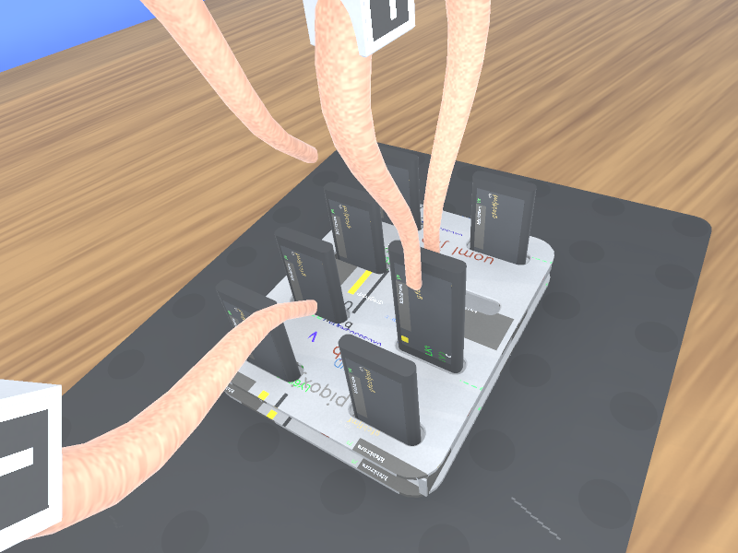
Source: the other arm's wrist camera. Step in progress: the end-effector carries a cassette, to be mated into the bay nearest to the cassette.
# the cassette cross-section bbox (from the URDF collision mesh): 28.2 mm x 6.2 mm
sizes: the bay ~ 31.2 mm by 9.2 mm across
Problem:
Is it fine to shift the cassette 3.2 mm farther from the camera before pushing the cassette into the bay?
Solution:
Yes. It's already straight, so go ahead.
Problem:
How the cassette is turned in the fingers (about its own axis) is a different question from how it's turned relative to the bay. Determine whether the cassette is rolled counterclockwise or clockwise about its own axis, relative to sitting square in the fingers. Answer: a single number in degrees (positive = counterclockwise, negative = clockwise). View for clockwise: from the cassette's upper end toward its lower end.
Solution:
+6
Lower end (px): (430, 355)
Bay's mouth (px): (429, 353)
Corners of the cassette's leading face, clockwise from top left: (403, 337), (465, 363), (458, 375), (396, 348)
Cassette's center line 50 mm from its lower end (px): (426, 268)
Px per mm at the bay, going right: 2.4
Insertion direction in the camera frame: [0.10, 0.71, 0.70]
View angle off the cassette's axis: 36 degrees
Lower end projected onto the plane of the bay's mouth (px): (430, 359)
